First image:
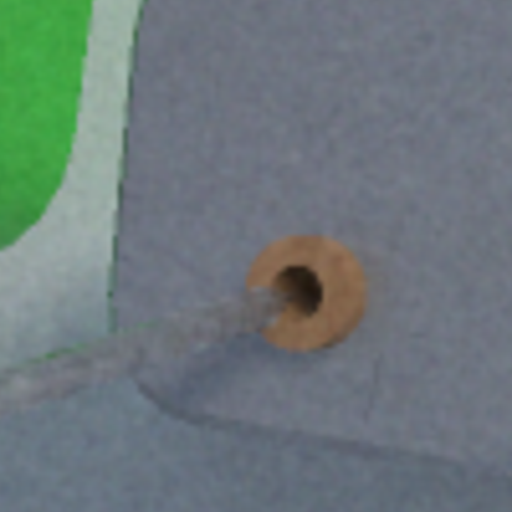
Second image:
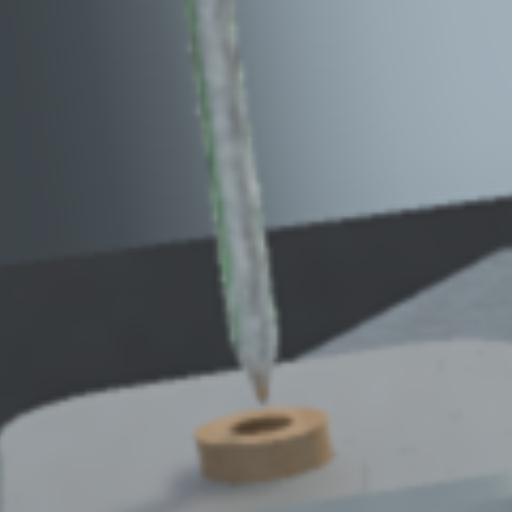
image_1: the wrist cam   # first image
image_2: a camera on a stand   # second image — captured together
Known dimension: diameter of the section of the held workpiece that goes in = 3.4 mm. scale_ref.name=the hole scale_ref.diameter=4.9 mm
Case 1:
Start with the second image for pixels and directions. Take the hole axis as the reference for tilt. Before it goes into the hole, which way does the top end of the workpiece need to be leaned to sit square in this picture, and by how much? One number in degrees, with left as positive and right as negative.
2°

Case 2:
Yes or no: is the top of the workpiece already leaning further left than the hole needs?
no

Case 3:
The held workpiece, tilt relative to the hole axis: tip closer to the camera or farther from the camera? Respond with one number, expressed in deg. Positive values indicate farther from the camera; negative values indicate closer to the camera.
8

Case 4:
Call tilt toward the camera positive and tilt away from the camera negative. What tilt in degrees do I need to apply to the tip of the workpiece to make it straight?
+8°
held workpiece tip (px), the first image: [291, 296]
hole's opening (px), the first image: [296, 293]
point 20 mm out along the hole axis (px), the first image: [172, 296]
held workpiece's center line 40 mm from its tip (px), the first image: [22, 387]
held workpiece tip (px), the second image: [263, 402]
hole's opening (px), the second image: [260, 425]
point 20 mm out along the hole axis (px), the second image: [216, 161]
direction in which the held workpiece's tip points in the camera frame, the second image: [0.17, 0.96, 0.24]
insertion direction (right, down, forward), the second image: [0.18, 0.98, 0.09]
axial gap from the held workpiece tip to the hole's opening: 1.7 mm
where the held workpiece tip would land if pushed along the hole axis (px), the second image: [266, 425]
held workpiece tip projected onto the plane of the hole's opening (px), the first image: [301, 296]
